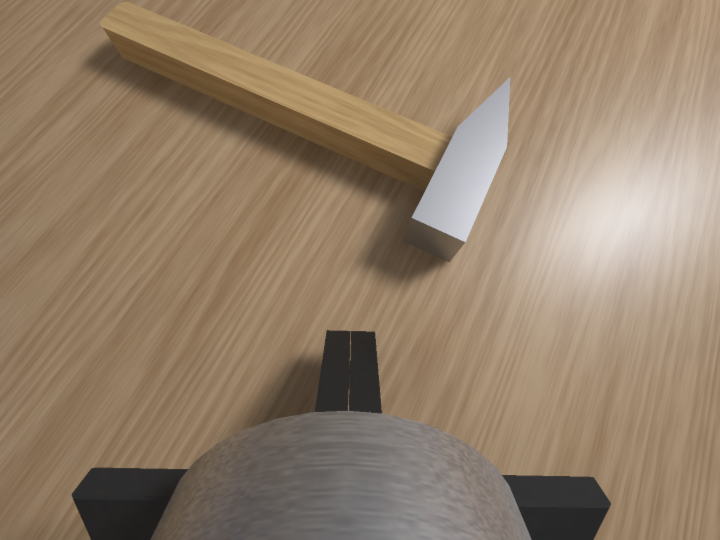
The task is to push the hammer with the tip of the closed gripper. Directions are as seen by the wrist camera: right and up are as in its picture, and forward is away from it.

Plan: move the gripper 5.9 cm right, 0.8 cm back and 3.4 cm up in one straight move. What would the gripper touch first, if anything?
Nothing
